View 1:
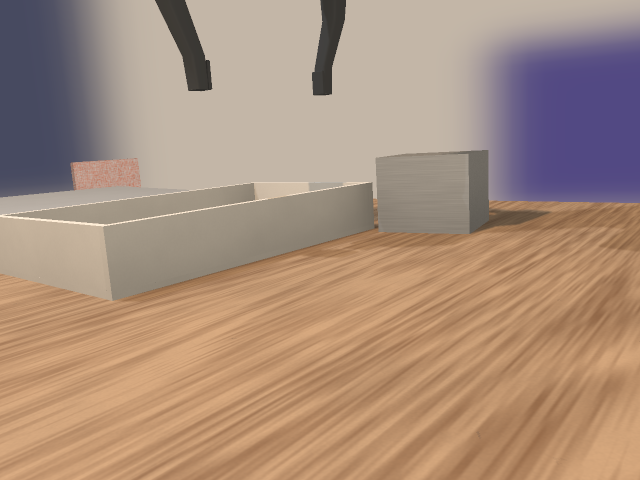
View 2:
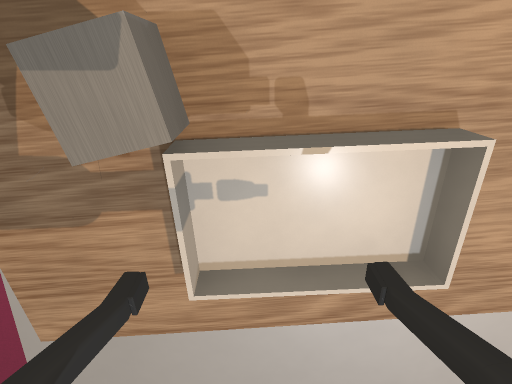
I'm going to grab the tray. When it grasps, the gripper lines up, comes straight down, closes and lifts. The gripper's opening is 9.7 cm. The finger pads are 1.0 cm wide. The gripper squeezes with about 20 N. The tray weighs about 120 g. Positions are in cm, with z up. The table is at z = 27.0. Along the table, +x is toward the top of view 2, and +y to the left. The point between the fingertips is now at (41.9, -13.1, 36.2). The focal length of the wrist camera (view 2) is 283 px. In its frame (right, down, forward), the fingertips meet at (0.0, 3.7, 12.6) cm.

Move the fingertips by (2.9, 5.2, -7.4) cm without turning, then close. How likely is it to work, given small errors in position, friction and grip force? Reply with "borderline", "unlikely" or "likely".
borderline
